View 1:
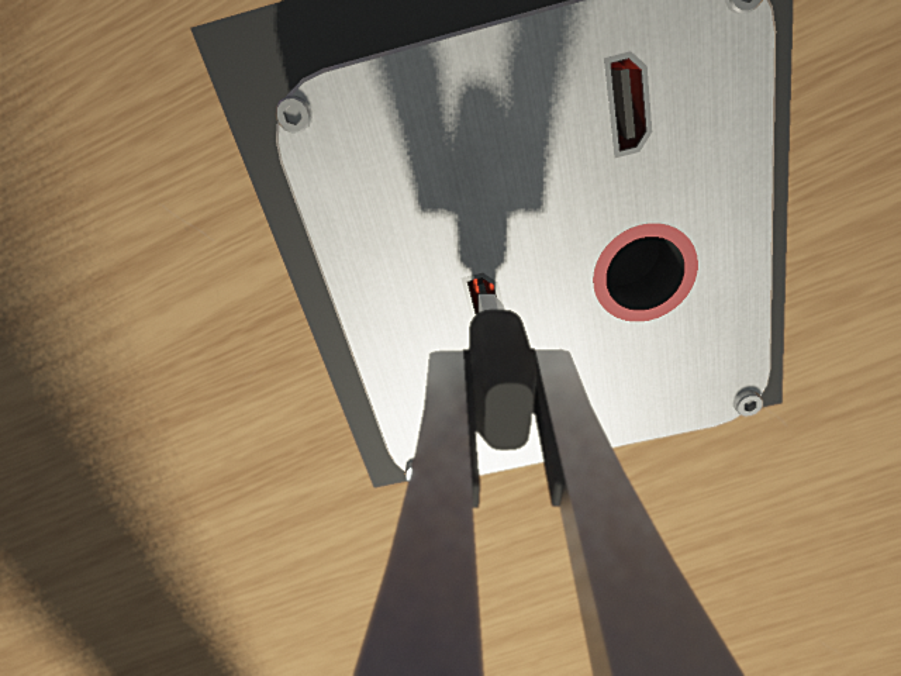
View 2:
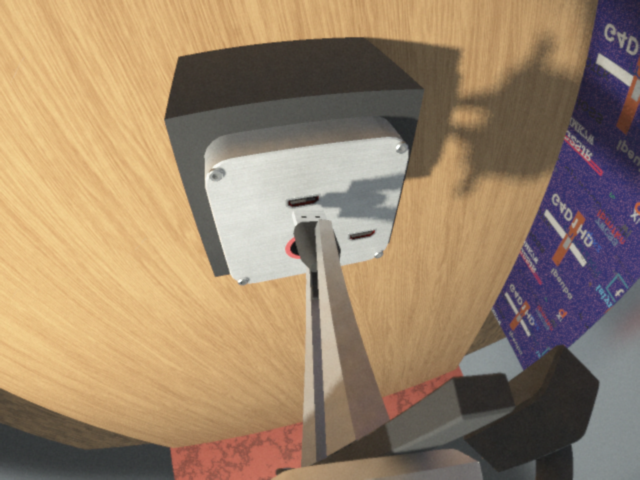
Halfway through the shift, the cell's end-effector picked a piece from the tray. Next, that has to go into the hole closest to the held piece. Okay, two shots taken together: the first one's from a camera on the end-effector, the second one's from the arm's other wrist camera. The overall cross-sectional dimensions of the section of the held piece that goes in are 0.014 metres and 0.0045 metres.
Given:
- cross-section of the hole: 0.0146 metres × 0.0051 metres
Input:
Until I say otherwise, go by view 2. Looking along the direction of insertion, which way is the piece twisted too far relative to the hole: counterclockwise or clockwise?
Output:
clockwise
